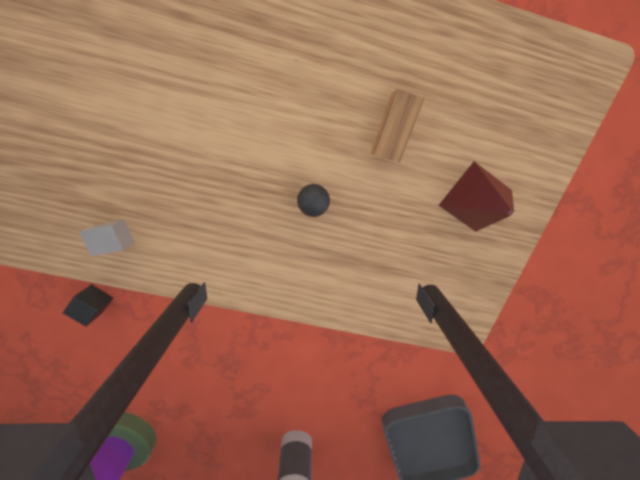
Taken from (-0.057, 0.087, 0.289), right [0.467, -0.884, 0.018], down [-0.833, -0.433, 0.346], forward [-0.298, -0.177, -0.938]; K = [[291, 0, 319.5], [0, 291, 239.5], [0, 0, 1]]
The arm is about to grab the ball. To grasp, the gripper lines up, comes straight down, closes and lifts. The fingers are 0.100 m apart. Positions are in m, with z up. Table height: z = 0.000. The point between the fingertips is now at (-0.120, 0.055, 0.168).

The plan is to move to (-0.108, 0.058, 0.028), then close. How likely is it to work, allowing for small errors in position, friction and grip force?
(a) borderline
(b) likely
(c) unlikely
c

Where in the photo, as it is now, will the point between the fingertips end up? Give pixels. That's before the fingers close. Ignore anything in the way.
(316, 200)

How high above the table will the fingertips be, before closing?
0.028 m
